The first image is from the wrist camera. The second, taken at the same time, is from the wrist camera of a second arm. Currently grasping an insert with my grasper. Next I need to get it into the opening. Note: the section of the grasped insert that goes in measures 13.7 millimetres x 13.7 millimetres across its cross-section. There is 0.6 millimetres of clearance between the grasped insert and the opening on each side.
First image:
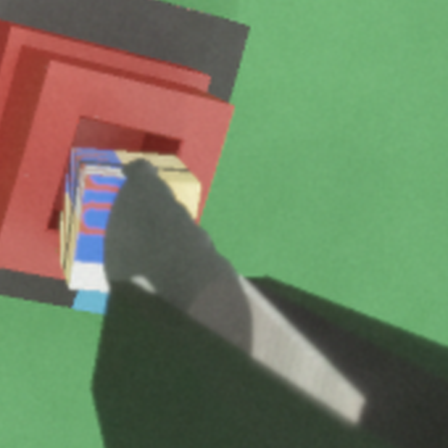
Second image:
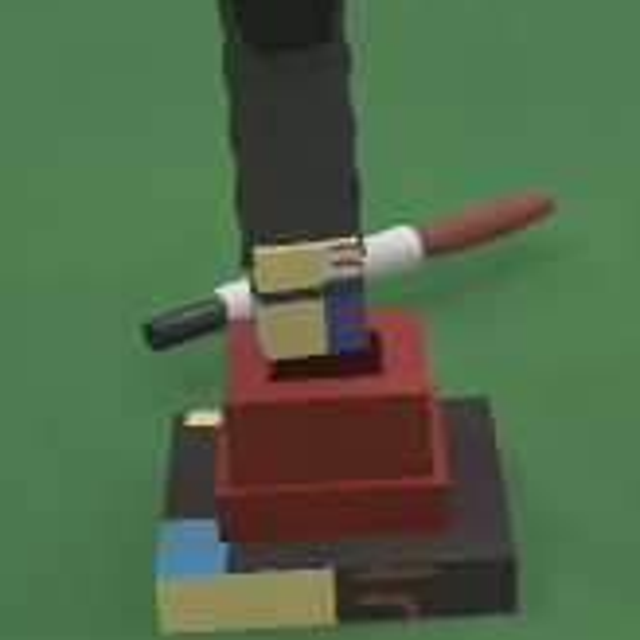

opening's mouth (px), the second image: x=325, y=353
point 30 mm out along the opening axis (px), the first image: x=215, y=263
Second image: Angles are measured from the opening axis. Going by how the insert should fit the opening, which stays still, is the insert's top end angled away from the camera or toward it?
The top end is angled 12 degrees away from the camera.
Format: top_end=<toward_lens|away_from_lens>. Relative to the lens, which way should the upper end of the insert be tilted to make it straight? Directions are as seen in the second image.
top_end=toward_lens
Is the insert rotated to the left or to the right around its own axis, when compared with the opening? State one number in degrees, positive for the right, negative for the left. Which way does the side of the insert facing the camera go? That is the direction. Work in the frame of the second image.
+10
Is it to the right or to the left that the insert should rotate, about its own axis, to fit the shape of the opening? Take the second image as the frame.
left
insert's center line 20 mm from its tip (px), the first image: x=143, y=251
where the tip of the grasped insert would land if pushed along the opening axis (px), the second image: x=311, y=354
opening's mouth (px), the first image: x=116, y=185
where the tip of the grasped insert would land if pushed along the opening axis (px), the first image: x=111, y=199
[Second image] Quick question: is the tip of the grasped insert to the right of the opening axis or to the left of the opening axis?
left
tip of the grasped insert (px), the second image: x=310, y=344
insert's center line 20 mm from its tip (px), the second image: x=298, y=199
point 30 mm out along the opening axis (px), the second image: x=312, y=147
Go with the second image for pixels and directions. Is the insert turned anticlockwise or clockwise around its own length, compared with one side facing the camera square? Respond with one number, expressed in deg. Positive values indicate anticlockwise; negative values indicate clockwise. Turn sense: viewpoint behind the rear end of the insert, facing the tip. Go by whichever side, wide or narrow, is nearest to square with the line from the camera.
+8
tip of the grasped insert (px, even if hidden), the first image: x=115, y=202
